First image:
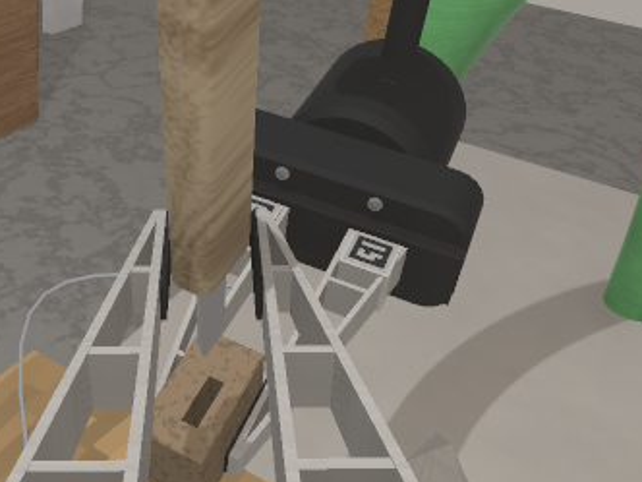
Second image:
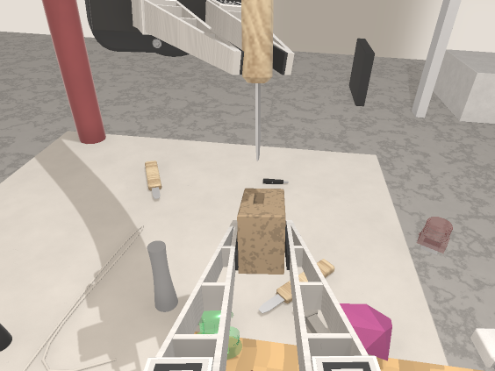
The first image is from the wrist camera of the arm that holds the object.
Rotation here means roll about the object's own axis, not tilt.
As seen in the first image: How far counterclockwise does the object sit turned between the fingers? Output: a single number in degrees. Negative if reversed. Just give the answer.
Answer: -31
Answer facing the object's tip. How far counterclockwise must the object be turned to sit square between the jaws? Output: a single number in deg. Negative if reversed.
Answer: -31
